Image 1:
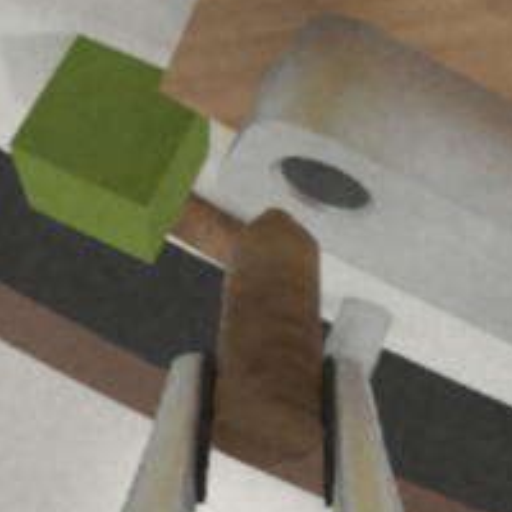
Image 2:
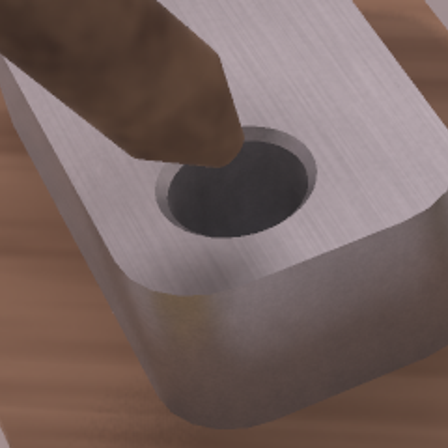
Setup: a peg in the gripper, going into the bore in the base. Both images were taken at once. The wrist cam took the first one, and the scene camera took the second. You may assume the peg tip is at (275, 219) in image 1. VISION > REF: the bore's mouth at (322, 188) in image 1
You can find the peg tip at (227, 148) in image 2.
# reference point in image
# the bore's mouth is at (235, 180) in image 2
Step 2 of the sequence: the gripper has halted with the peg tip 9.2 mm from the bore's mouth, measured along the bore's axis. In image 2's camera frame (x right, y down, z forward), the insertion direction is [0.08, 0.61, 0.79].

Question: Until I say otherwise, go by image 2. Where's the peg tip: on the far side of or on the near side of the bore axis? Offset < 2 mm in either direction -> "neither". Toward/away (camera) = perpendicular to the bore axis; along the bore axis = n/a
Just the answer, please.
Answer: Near side
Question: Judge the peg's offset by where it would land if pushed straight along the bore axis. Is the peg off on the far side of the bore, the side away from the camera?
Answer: No
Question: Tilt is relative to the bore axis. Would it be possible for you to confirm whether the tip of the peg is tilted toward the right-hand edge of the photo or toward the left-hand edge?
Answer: It is tilted toward the right-hand edge.
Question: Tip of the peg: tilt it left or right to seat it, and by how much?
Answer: Left by 32.3°
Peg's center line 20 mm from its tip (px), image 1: (271, 307)
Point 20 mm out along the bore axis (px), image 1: (275, 292)
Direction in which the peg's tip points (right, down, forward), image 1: [0.02, -0.46, 0.89]
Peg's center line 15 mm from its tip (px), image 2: (128, 66)
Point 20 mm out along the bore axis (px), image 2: (202, 40)
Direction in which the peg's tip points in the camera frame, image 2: [0.60, 0.44, 0.66]
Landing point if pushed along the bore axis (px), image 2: (242, 211)
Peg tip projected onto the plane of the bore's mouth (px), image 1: (297, 172)
